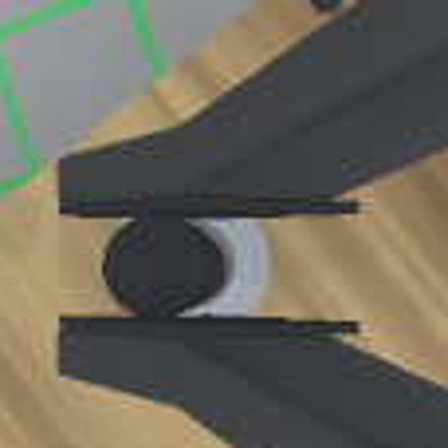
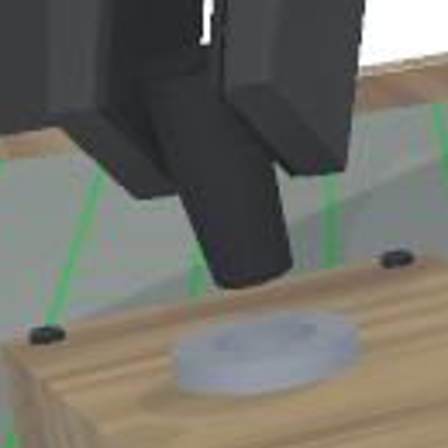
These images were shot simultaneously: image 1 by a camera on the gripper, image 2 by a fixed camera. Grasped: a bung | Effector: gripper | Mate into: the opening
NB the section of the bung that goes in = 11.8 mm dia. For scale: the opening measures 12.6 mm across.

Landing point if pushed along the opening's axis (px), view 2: (264, 336)
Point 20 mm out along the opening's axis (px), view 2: (236, 171)
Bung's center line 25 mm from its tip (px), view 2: (194, 72)
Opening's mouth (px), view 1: (188, 263)

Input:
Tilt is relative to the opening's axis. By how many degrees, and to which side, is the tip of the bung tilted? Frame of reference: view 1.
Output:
9° to the right
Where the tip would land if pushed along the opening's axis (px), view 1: (191, 263)
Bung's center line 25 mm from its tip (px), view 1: (156, 266)
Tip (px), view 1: (191, 266)
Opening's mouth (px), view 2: (263, 337)

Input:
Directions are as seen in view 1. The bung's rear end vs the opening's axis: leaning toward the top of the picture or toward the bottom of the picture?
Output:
Up

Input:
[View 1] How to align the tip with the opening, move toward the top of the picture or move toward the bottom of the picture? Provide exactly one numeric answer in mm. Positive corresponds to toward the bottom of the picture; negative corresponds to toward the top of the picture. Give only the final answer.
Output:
0.0
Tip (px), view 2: (253, 272)
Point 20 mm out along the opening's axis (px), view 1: (187, 273)

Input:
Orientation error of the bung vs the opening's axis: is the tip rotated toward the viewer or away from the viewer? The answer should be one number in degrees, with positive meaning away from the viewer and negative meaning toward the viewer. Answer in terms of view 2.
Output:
7

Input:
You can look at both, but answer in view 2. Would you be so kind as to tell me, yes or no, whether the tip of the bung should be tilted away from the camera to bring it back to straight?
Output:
No

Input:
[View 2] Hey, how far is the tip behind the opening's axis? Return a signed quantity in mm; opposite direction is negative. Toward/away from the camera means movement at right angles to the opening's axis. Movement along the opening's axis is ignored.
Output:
0.4

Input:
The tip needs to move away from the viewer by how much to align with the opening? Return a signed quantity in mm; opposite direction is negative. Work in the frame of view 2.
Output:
-0.4
